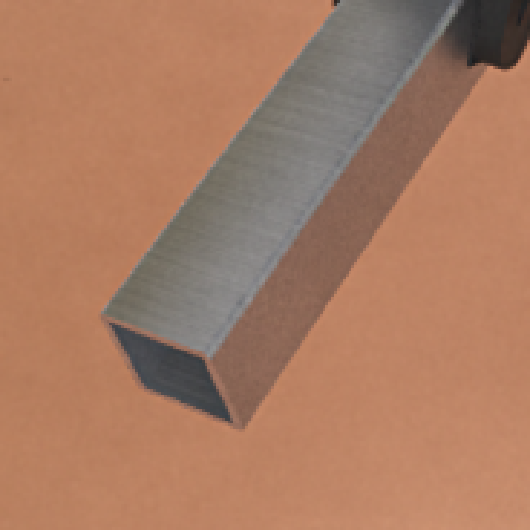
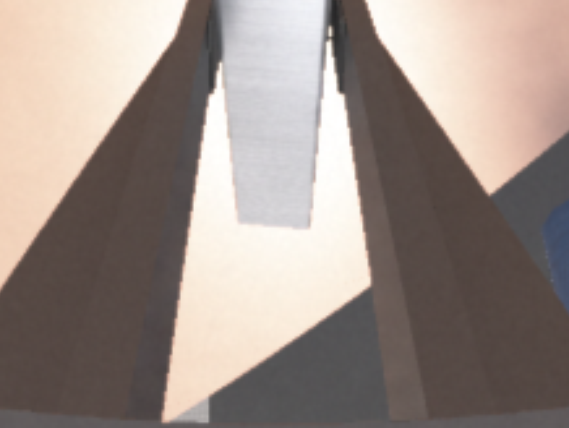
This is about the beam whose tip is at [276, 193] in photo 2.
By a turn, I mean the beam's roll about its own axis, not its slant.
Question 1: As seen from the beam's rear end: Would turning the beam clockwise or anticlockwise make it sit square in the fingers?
Anticlockwise
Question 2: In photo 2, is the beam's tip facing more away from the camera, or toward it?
Away
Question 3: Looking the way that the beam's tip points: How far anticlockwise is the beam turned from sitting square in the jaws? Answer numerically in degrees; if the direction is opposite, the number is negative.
-5.4
